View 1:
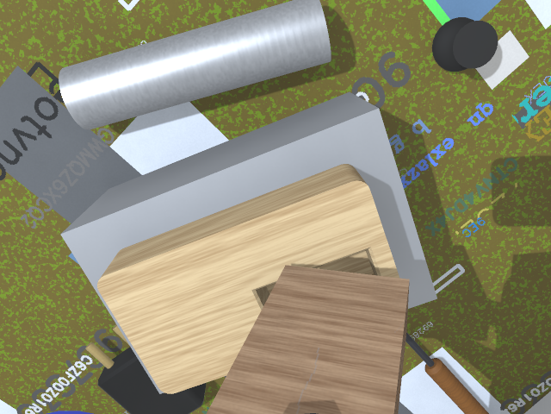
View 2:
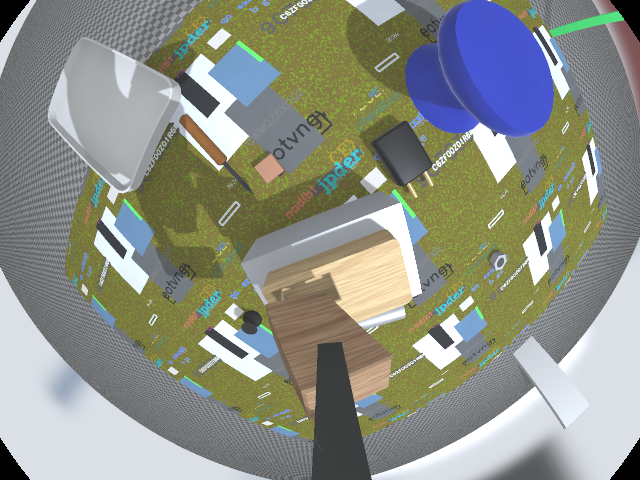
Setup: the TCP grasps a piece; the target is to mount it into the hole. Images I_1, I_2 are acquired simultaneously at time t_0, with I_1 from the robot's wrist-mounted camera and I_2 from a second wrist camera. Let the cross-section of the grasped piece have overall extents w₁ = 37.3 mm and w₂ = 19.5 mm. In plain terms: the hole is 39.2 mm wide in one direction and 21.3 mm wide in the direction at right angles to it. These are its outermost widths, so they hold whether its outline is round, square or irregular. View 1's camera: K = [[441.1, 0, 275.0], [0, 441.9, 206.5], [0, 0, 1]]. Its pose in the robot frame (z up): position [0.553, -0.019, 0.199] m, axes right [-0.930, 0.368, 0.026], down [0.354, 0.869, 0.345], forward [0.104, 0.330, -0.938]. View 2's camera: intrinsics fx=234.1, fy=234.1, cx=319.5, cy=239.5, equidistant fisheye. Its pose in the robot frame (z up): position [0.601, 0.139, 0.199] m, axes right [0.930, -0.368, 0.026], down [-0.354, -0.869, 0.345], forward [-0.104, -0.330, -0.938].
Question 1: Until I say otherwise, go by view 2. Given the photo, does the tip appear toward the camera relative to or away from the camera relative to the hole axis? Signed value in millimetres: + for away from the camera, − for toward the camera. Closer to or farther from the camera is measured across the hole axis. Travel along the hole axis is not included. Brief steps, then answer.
View 2: tip at (296, 310), hole at (306, 296)
View 1: tip at (346, 295), hole at (322, 297)
Let g be the gap along the axis, d the offset away from view 2's camera, and s the offset to the right in view 2
s ≈ -5.8 mm
In view 2 it looks 8.8 mm out along the axis: 0.56 g + 0.83 d + 0.03 s = 8.8
In view 1 it looks 0.8 mm out along the axis: 0.54 g - 0.8 d - 0.28 s = 0.8
Solving: g = 7.2 mm, d = 5.9 mm
Answer: 5.9
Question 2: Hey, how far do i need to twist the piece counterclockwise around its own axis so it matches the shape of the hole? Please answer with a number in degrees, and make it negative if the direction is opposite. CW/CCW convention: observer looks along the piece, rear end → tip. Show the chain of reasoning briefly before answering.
Across its tip, its midline runs from (269, 316) to (321, 303)
Matched to the hole, that would run from (272, 323) to (320, 296)
So it's rolled about 17° clockwise
Answer: 17
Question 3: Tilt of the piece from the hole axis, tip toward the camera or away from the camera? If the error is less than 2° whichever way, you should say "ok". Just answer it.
away
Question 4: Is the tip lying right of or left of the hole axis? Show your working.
Tip at (296, 310), hole at (306, 296)
Gap along the axis ≈ 7.3 mm
Pushed straight in, it lands at (297, 303)
Its miss has a component of 8.8 px left
Scale that way ≈ 1.53 px/mm
Offset = 8.8 / 1.53 = 5.8 mm
Answer: left
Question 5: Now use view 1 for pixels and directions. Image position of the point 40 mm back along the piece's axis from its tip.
(314, 400)
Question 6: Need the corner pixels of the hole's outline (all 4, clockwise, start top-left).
(255, 291), (369, 250), (387, 303), (279, 341)
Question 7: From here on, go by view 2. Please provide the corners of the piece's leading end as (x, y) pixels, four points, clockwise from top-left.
(267, 304), (320, 291), (323, 314), (272, 327)
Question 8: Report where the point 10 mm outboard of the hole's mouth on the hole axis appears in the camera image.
(306, 305)
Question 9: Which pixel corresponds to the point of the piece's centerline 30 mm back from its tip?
(312, 335)
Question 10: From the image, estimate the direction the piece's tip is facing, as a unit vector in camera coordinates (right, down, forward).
[-0.37, -0.18, 0.91]
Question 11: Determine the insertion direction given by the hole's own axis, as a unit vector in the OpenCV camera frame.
[-0.03, -0.35, 0.94]
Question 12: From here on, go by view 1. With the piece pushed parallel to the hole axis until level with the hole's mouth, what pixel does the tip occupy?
(342, 283)
